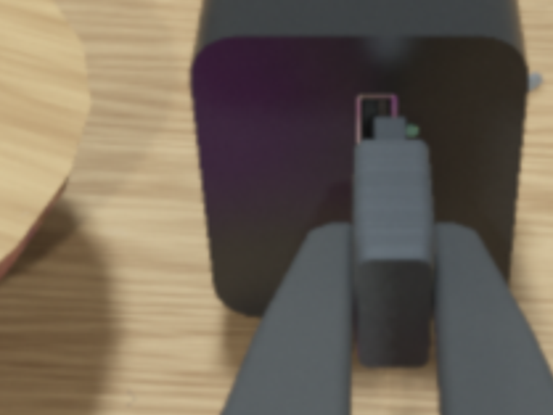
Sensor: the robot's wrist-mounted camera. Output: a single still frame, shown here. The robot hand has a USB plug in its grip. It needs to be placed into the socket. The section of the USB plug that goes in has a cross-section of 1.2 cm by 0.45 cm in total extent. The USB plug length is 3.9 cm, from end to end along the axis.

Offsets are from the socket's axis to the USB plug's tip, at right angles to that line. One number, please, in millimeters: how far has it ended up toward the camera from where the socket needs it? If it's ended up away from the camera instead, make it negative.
+2.5 mm
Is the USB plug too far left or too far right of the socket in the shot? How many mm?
Right, 1.9 mm
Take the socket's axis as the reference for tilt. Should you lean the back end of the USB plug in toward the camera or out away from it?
away
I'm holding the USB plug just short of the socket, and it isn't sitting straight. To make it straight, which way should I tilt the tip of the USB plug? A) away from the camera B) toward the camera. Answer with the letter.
B
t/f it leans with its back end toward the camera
true
